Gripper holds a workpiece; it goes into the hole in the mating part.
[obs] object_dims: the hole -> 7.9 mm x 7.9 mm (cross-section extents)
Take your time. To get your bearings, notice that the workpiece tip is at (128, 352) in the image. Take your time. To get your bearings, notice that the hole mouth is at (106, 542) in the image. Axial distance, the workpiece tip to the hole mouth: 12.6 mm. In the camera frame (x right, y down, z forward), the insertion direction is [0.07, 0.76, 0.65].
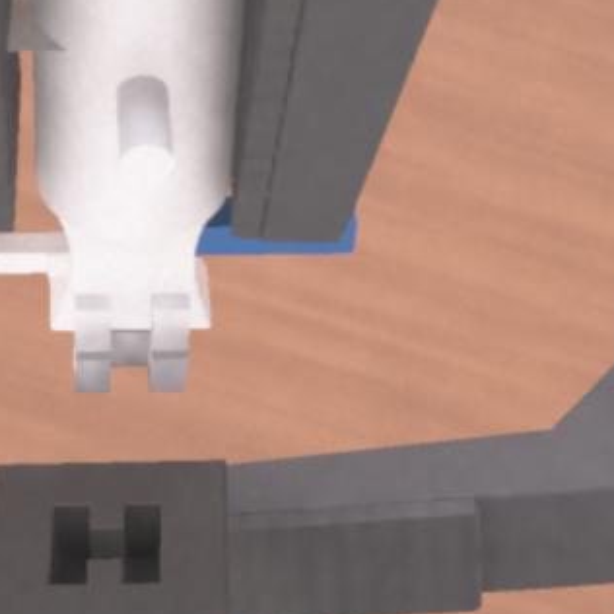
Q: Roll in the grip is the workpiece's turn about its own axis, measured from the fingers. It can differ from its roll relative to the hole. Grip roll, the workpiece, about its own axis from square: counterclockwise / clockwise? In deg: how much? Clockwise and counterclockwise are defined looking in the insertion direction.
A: counterclockwise, 3°
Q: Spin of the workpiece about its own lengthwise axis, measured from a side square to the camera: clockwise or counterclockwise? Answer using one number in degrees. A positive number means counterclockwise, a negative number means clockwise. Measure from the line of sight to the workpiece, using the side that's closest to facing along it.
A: +3
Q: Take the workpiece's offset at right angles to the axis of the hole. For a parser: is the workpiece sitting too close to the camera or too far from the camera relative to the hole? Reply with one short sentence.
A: It is too far from the camera.
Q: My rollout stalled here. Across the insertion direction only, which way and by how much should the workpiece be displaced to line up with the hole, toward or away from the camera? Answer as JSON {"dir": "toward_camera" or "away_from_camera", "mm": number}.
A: {"dir": "toward_camera", "mm": 6.1}
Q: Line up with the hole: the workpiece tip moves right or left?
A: left
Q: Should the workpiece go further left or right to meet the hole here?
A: left
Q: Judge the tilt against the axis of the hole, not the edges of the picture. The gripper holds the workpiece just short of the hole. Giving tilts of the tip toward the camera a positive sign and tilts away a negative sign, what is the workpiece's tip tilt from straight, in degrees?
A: -9°
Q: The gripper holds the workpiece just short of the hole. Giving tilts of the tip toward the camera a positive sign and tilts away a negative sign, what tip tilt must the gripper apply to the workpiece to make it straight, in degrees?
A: +9°
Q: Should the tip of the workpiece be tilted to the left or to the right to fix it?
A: The tip should be tilted to the right.
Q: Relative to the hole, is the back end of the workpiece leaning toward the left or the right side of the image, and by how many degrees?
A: Toward the right side, 3 degrees
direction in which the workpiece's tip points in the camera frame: [0.00, 0.64, 0.77]
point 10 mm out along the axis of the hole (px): (98, 440)
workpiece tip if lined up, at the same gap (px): (95, 412)
